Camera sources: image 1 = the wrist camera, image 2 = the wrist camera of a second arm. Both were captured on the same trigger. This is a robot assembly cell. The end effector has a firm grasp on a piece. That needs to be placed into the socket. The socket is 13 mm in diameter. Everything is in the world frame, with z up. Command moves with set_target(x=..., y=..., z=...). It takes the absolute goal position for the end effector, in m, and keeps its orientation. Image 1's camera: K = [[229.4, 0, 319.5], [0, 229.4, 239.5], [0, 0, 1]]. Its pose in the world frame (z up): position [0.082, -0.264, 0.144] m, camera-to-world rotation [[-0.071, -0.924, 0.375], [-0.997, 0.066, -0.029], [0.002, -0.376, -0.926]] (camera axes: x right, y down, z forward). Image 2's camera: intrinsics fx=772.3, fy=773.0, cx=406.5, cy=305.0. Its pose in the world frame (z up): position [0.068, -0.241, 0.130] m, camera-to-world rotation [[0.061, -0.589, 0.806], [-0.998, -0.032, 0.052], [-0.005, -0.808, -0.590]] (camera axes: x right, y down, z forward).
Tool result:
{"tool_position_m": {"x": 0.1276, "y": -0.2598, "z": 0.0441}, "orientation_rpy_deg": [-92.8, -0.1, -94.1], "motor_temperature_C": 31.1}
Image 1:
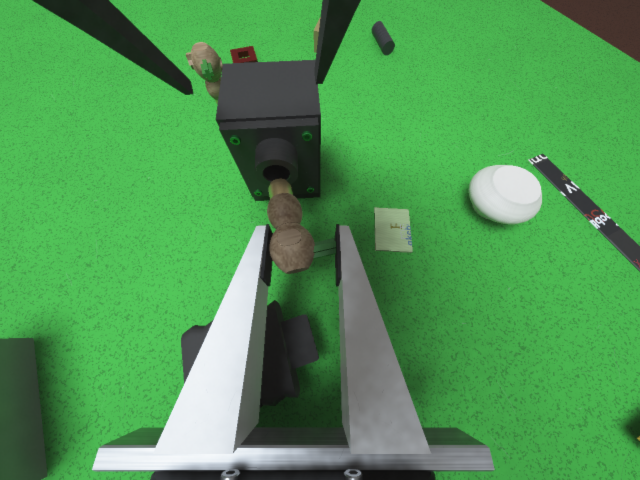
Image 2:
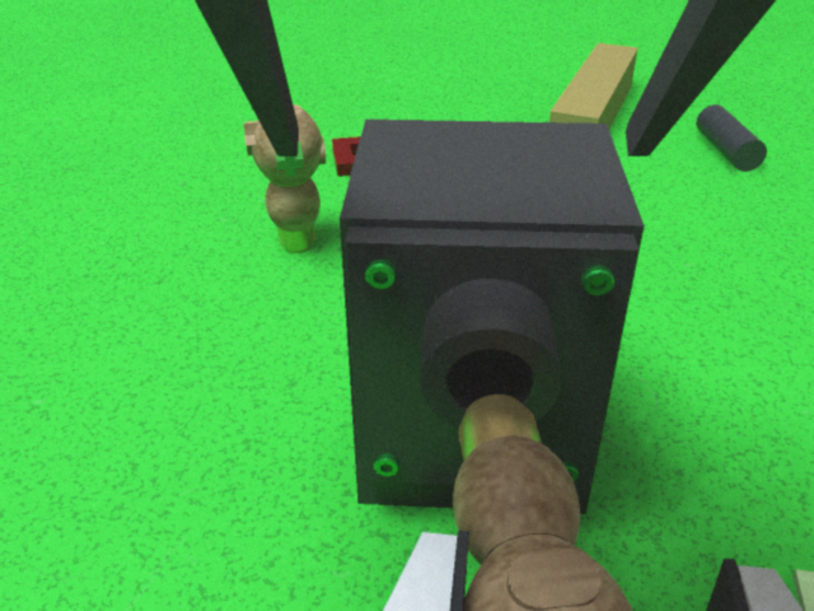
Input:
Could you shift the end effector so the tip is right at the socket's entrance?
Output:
set_target(x=0.1311, y=-0.2593, z=0.0468)
